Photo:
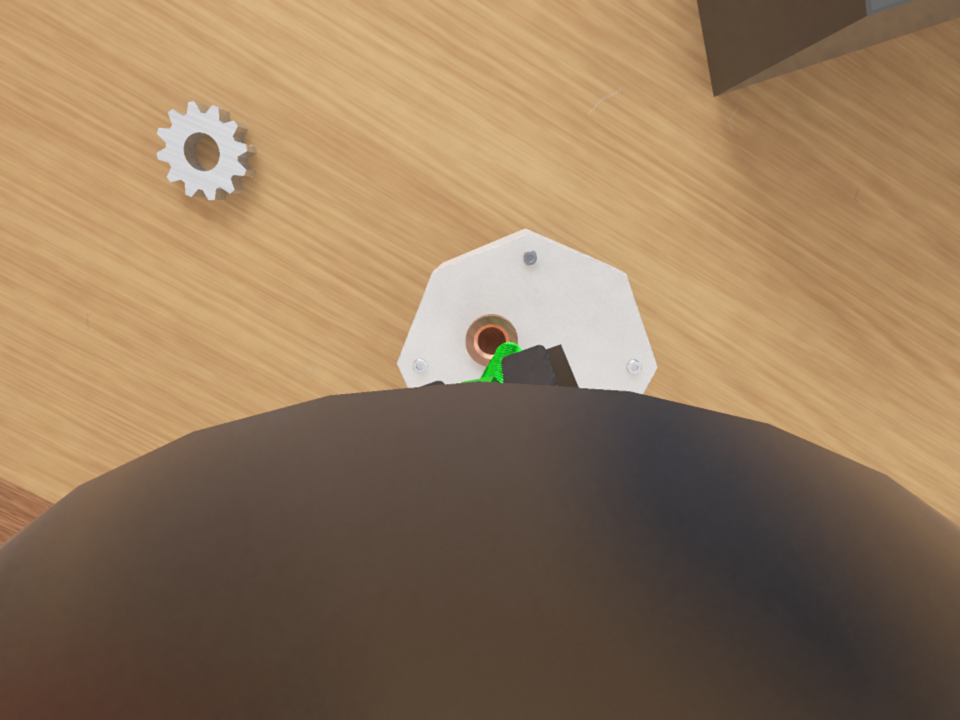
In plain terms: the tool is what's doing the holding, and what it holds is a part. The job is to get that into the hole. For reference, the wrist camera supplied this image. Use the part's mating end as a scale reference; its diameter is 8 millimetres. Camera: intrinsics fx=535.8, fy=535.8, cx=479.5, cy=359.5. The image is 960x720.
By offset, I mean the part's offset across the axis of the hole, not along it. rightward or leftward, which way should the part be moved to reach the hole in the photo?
leftward
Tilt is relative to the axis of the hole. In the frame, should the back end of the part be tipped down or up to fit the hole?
up
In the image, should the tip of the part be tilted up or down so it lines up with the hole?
down
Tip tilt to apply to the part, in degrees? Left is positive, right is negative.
+10°
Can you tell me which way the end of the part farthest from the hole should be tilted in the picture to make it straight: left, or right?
Right
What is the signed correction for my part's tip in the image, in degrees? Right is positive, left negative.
-10°
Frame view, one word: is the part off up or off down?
up
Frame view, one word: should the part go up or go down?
down
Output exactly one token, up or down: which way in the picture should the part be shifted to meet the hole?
down
